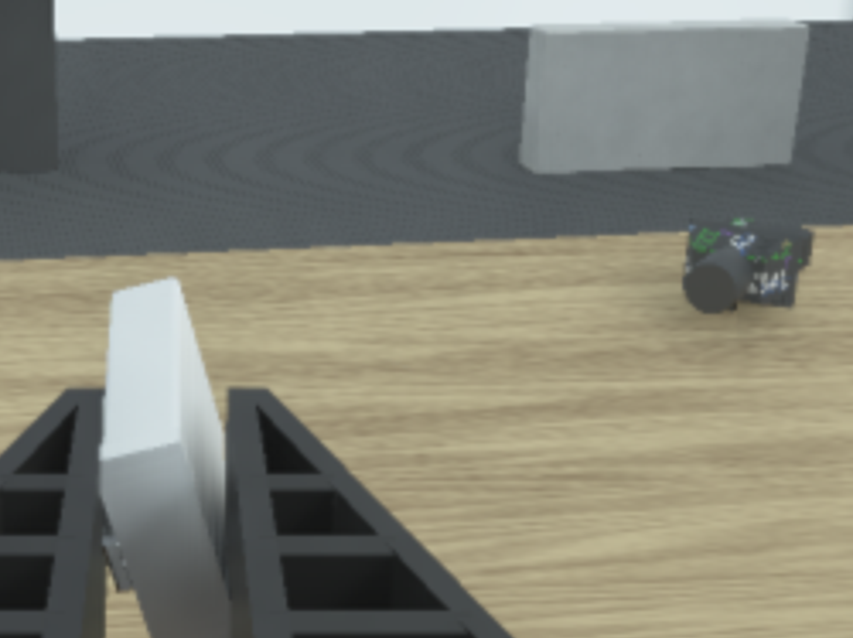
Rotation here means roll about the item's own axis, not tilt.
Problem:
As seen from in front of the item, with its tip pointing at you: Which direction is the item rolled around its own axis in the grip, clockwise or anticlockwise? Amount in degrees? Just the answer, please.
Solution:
15 degrees clockwise
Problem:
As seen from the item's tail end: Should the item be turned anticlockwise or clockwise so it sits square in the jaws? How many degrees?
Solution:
15 degrees clockwise
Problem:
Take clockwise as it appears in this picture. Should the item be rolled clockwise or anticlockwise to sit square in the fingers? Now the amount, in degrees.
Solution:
15 degrees clockwise
